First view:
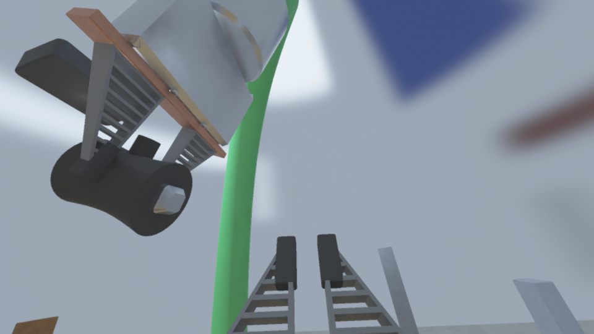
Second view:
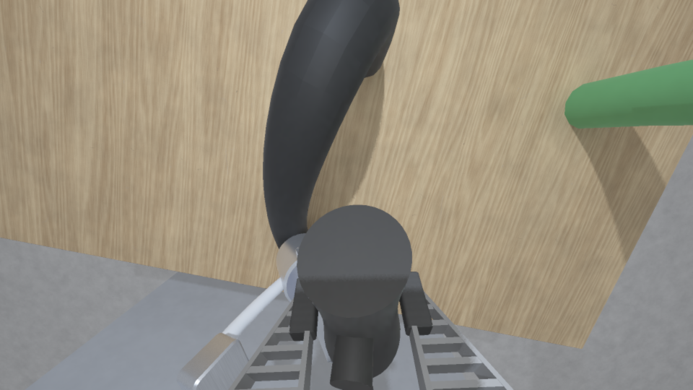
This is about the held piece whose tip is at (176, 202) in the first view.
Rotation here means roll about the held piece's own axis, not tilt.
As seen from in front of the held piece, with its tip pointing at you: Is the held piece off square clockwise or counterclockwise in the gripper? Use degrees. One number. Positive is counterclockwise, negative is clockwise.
+7.7
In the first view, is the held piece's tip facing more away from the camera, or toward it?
toward
